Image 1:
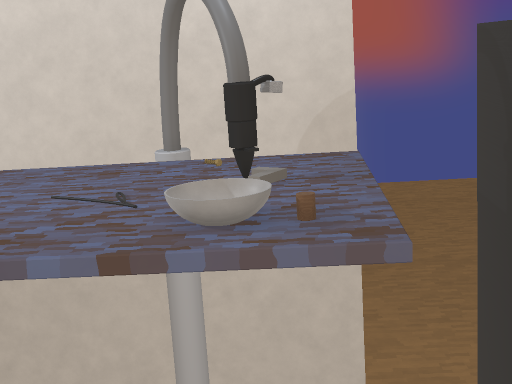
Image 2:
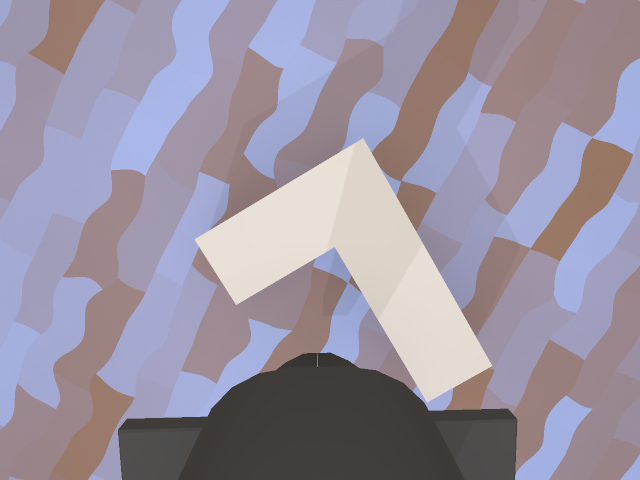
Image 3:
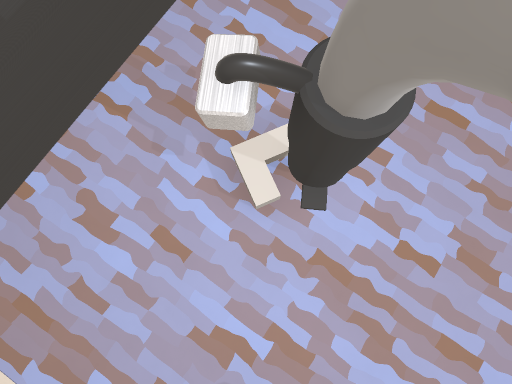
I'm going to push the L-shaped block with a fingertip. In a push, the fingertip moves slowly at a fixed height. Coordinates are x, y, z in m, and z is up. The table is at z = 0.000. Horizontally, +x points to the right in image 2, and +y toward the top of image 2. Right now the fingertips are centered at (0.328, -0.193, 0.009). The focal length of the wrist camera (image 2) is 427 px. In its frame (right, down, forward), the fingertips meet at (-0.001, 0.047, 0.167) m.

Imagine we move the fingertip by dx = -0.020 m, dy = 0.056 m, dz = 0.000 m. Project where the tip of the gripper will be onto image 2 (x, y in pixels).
(263, 219)

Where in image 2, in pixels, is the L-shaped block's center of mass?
(354, 261)

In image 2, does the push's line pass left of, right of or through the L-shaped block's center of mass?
Left of it

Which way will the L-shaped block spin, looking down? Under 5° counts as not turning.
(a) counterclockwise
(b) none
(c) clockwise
c

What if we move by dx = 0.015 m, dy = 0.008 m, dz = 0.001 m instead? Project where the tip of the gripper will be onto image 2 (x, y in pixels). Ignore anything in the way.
(355, 342)

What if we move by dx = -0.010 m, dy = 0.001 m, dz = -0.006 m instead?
(291, 352)
